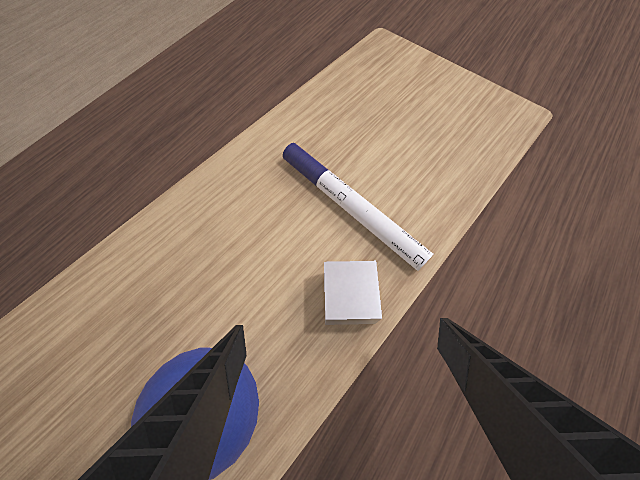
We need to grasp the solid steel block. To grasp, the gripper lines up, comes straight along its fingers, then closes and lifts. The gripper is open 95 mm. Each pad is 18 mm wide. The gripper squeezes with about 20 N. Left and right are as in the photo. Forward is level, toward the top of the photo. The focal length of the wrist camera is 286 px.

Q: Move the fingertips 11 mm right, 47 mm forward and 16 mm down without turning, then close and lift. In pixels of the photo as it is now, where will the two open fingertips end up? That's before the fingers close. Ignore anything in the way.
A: (277, 261) and (433, 256)

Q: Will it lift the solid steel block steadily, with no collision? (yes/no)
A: no

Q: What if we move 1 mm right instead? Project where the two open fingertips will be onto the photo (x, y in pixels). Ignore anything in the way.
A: (247, 340) and (440, 333)

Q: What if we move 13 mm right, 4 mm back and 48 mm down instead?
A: (283, 353) and (432, 348)

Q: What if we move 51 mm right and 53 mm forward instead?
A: (346, 240) and (513, 234)

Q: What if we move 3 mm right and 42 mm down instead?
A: (266, 345) and (418, 340)

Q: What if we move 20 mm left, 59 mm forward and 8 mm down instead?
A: (224, 237) and (383, 232)

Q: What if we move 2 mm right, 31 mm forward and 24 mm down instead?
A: (264, 289) and (418, 284)
